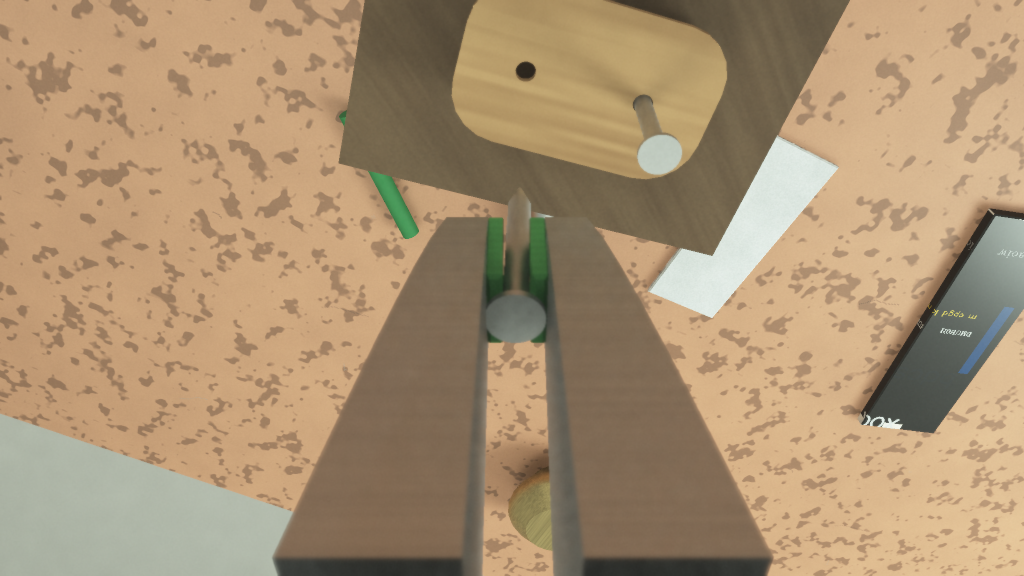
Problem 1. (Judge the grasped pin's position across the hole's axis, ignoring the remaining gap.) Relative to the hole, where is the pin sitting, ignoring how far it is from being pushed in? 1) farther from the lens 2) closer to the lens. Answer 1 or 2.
1

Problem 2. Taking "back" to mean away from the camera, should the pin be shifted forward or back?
forward

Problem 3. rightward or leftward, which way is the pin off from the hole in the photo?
leftward
